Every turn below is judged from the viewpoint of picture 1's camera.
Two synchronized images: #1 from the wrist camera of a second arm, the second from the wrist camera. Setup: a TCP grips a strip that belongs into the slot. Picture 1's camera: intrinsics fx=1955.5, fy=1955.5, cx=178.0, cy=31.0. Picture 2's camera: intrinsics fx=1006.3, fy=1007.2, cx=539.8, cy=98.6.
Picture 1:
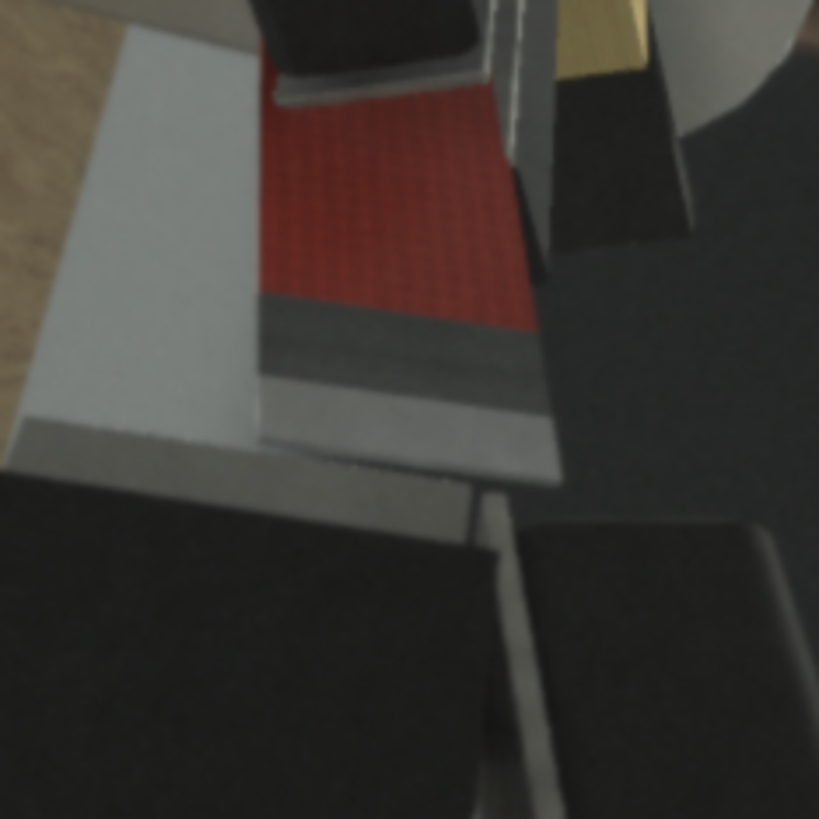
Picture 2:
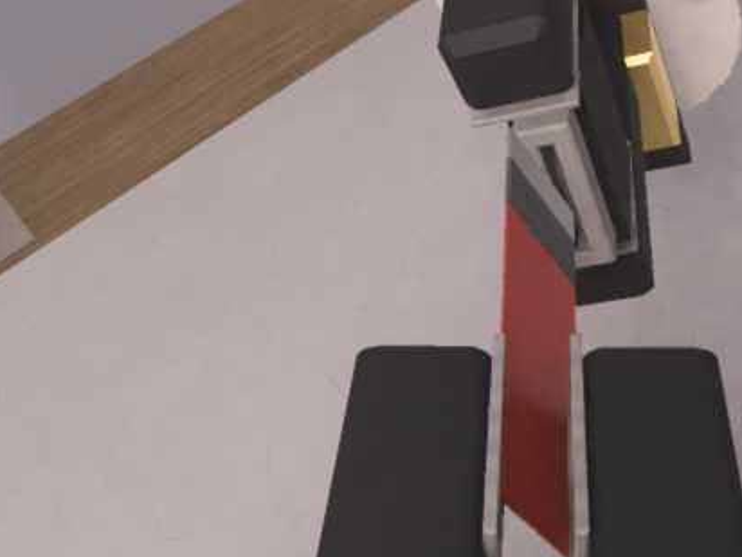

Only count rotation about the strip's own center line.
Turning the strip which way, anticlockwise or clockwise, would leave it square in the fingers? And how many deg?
27° anticlockwise

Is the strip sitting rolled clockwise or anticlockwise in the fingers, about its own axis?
clockwise

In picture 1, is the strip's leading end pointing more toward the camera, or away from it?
toward
